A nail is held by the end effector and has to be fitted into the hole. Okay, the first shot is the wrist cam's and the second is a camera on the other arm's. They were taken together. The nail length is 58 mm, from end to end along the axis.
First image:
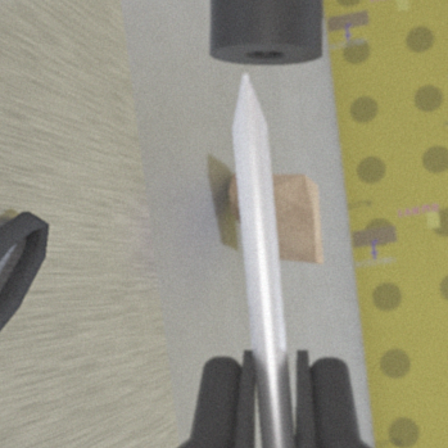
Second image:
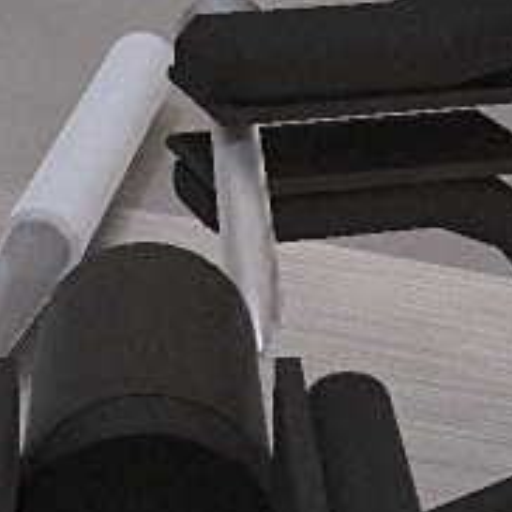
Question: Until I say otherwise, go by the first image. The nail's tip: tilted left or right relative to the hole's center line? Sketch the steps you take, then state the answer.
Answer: Tip at (245, 74)
30 mm back along its center line: (271, 363)
If it were straight, that would be at (243, 365)
The difference has a component of 27.3 px right
At about 9.61 px/mm, that's 27.3 / 9.61 = 2.8 mm
Its rear end leans asin(2.8 / 30) = 5° that way, so its tip points left
So: left
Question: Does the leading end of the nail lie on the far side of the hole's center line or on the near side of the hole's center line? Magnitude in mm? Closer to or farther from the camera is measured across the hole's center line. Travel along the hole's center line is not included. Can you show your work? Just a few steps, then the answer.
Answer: The first image: tip at (245, 74), hole at (266, 55)
The second image: tip at (260, 354), hole at (146, 343)
Let g be the gap along the axis, d the offset away from the first image's camera, and s the offset to the right in the first image
s ≈ -2.2 mm
In the first image it looks 1.9 mm out along the axis: 0.98 g + 0.19 d = 1.9
In the second image it looks 6.8 mm across the axis (right is positive): -1.0 d - 0.02 s = 6.8
Solving: g = 3.2 mm, d = -6.8 mm
So: 6.8 mm to the near side
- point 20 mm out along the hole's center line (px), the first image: (265, 237)
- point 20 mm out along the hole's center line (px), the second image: (146, 227)
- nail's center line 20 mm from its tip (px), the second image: (244, 214)
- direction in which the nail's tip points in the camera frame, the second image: [0.00, 0.42, -0.91]
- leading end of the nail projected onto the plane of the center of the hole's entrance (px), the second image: (263, 376)
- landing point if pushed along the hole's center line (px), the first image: (245, 42)
